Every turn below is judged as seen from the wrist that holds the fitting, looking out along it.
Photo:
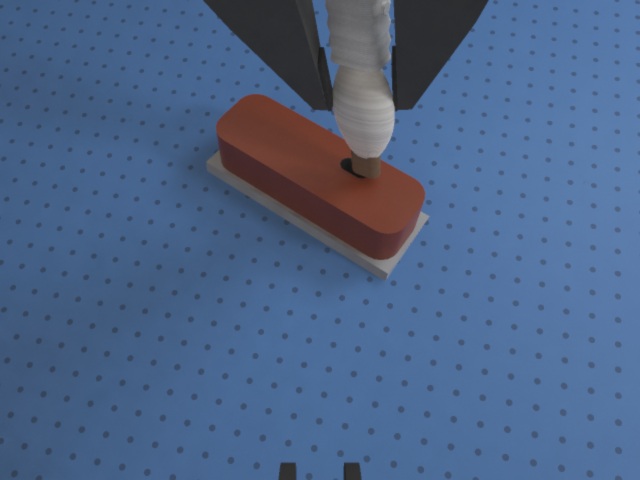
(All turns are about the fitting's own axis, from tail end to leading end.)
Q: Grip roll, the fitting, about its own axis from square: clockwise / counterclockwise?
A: Clockwise
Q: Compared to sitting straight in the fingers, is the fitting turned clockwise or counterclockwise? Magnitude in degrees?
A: Clockwise, 26°
